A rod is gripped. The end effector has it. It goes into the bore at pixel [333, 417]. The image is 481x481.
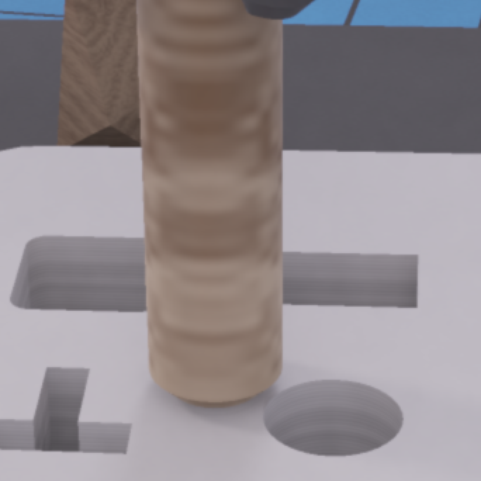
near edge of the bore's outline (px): (334, 456)
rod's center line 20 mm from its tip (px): (212, 201)
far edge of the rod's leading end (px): (216, 358)
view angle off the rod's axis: 57 degrees
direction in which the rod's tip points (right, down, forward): [0.04, 0.86, 0.51]
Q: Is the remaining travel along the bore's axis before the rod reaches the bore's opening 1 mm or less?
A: yes
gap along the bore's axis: 0 mm
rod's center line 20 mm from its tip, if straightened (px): (212, 201)
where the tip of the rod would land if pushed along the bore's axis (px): (215, 384)
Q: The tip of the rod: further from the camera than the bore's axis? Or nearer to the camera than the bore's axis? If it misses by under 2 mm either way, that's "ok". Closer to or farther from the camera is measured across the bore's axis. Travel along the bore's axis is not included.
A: further
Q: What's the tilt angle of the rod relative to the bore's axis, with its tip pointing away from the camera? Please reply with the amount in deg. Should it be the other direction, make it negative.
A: 0
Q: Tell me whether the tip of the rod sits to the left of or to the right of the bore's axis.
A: left
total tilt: 0 degrees
